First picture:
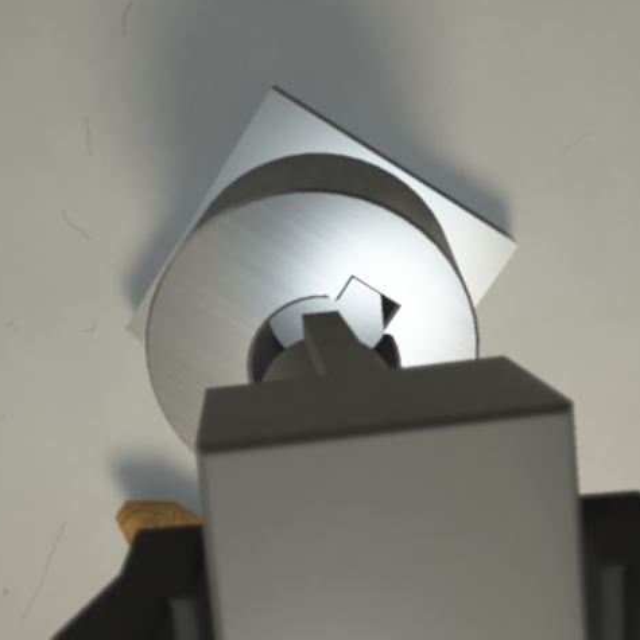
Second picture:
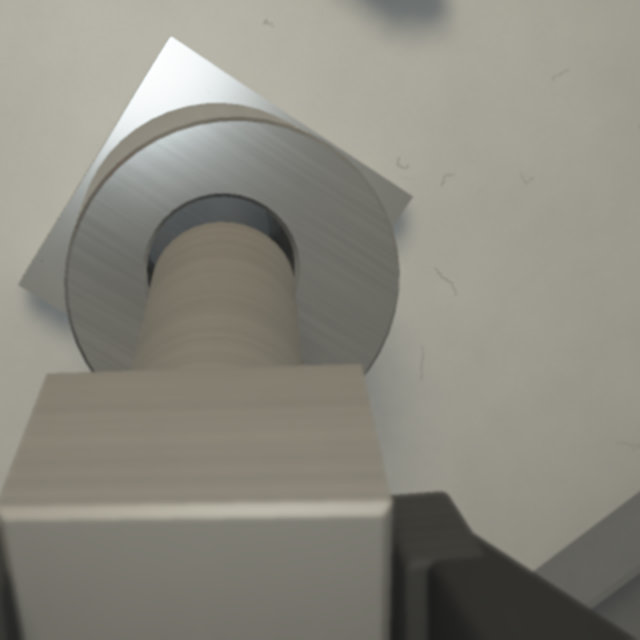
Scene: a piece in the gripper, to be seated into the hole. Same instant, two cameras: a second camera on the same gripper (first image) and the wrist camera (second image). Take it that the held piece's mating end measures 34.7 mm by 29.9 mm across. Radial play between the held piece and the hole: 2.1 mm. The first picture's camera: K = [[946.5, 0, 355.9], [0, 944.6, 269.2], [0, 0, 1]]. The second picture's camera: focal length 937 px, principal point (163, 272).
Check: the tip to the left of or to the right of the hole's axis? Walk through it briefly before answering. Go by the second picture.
Tip at (222, 288), hole at (221, 271)
Gap along the axis ≈ 18.0 mm
Pushed straight in, it lands at (215, 268)
Its miss has a component of 5.7 px to the left
Scale that way ≈ 4.37 px/mm
Offset = 5.7 / 4.37 = 1.3 mm
So: Left
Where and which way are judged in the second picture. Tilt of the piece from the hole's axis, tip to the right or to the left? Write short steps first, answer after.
Tip at (222, 288)
50 mm back along its center line: (215, 420)
If it were straight, that would be at (251, 369)
The difference has a component of 34.3 px to the left
At about 6.26 px/mm, that's 34.3 / 6.26 = 5.5 mm
Its rear end leans asin(5.5 / 50) = 6° that way, so its tip points to the right
So: Right
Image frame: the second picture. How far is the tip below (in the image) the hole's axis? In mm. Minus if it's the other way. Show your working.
Tip at (222, 288), hole at (221, 271)
Gap along the axis ≈ 18.0 mm
Pushed straight in, it lands at (215, 268)
Its miss has a component of 2.7 px toward the top of the picture
Scale that way ≈ 4.26 px/mm
Offset = 2.7 / 4.26 = 0.6 mm
So: -0.6
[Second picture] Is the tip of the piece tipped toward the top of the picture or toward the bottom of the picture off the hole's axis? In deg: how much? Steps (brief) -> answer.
Tip at (222, 288)
50 mm back along its center line: (215, 420)
If it were straight, that would be at (251, 369)
The difference has a component of 53.4 px toward the bottom of the picture
At about 5.9 px/mm, that's 53.4 / 5.9 = 9.1 mm
Its rear end leans asin(9.1 / 50) = 10° that way, so its tip points toward the top of the picture
So: 10° up
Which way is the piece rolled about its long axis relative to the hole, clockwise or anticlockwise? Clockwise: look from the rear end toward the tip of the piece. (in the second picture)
Anticlockwise
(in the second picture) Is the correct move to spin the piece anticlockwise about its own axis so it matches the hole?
No
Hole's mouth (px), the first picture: (324, 368)
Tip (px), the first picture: (328, 402)
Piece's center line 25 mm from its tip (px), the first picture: (339, 433)
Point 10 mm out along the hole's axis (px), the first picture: (323, 385)
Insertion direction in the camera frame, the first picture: [-0.01, -0.27, 0.96]
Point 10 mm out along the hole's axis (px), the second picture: (225, 282)
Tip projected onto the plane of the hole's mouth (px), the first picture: (330, 371)
